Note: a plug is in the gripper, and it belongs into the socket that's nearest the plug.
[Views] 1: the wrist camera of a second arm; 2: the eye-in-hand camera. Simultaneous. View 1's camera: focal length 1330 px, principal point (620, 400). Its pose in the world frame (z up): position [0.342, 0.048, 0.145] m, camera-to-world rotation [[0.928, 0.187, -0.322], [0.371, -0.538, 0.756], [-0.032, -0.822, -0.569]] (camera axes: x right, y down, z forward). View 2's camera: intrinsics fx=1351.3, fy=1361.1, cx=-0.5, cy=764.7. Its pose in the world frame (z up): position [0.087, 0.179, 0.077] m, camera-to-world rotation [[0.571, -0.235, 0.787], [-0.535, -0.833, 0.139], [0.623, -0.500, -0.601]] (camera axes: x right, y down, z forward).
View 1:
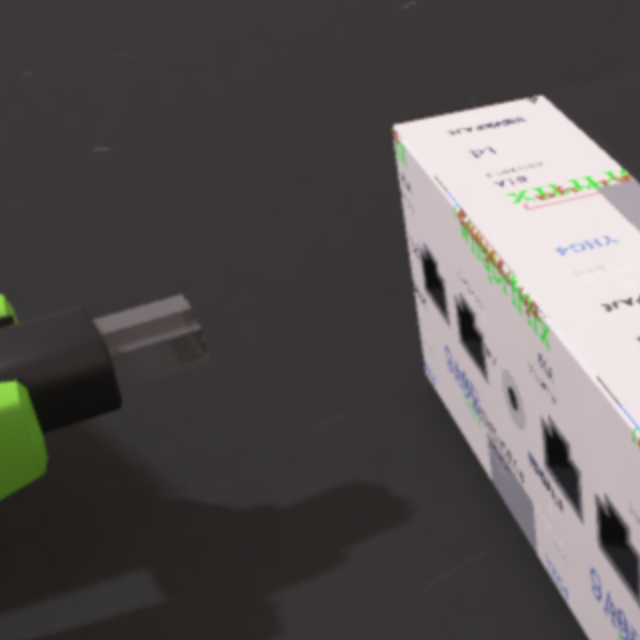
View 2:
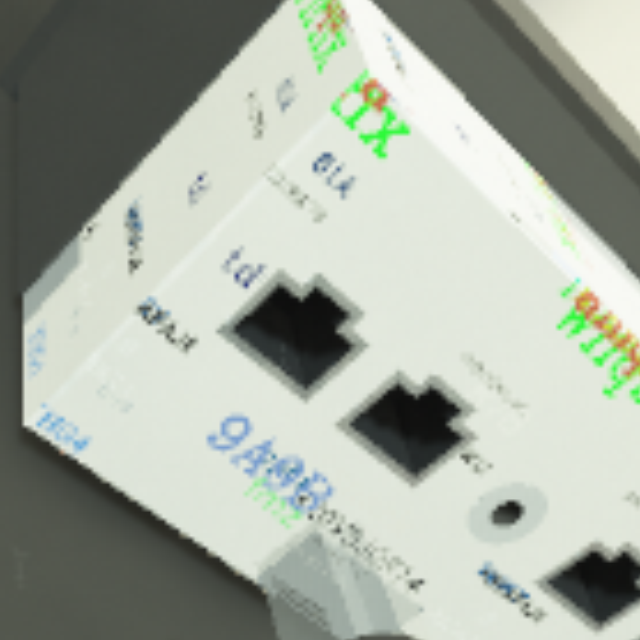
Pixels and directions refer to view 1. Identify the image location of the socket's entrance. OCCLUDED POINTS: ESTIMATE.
(434, 285)

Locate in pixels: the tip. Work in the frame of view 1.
(193, 329)

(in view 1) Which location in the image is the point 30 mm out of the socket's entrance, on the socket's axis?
(262, 327)

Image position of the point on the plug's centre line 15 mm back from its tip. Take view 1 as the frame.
(102, 356)

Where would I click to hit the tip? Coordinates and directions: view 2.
(324, 566)

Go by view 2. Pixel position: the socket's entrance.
(293, 338)

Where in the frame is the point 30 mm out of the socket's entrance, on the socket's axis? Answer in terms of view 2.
(334, 515)

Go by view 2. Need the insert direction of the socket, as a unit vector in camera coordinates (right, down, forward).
[0.01, -0.76, 0.64]

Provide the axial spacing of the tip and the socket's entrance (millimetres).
40.6

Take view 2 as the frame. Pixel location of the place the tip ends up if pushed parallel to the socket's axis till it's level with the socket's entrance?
(270, 314)

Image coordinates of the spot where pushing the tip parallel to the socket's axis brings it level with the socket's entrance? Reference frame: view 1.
(427, 273)

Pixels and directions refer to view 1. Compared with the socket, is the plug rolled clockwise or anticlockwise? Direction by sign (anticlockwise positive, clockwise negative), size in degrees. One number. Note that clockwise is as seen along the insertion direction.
-2

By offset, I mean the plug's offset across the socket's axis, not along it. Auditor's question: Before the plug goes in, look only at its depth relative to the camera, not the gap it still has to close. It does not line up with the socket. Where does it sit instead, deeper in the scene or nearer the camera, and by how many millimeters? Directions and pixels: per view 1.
Deeper in the scene, 3.4 mm

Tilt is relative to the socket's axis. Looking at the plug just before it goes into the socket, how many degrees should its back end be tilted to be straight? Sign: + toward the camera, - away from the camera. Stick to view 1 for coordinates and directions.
-8°

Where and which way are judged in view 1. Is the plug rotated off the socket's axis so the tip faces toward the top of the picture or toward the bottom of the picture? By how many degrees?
3 degrees up

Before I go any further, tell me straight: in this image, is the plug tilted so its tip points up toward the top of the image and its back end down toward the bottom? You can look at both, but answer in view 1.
Yes

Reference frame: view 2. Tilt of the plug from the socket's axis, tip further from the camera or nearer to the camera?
Nearer

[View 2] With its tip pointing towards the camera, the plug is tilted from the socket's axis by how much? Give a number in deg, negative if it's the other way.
7
